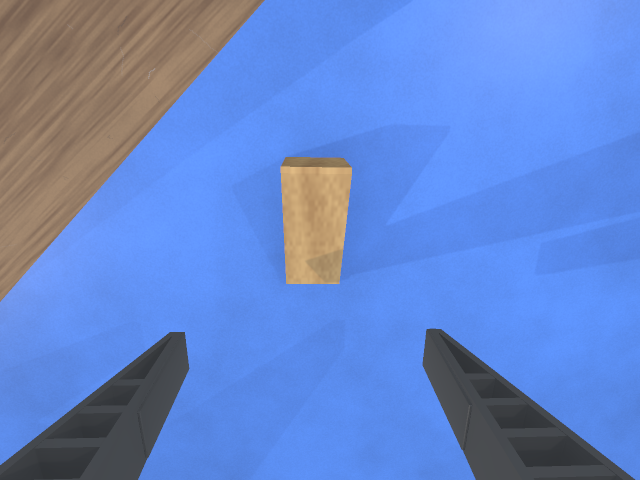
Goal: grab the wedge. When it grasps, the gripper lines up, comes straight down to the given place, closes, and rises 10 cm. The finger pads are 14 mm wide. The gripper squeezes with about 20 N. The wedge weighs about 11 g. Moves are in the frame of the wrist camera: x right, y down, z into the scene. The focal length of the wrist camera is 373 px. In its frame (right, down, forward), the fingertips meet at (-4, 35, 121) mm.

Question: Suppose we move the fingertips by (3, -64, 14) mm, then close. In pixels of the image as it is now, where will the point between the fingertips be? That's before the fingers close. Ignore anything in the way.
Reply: (316, 161)

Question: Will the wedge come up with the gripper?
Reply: Yes
